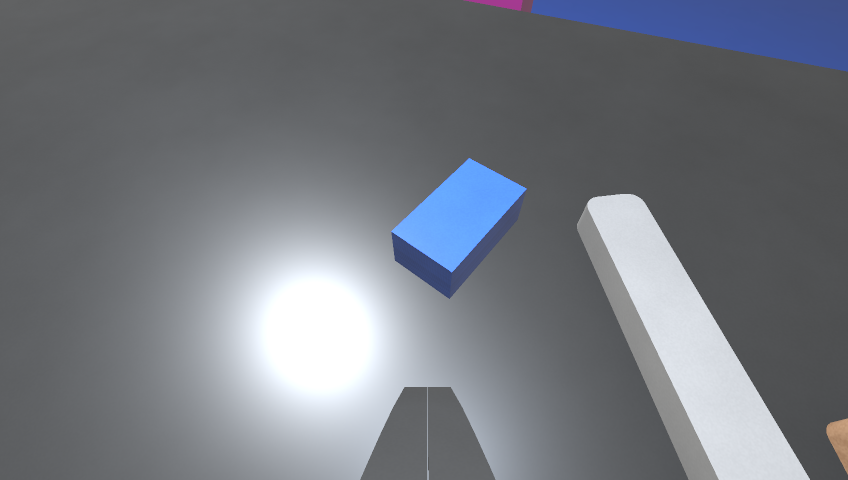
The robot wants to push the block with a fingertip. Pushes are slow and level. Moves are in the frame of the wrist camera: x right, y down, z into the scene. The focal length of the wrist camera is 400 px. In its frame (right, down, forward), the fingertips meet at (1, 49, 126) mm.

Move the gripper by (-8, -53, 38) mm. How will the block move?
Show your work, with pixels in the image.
The push goes from (427, 394) to (406, 229).
In the image, it goes mostly up.
The center of mass is at (459, 225). Projected to the push's height, it's at (460, 221).
The push's line passes left of the center of mass.
Pushing up, left of the center of mass, turns it clockwise.
Answer: It slides, and turns clockwise by about 25° (seen from above).

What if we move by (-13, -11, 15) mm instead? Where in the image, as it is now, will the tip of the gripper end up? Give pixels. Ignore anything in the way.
(391, 345)

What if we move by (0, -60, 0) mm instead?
(427, 204)

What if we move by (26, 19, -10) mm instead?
(519, 475)

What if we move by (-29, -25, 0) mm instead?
(334, 315)

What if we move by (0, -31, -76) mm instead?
(433, 380)
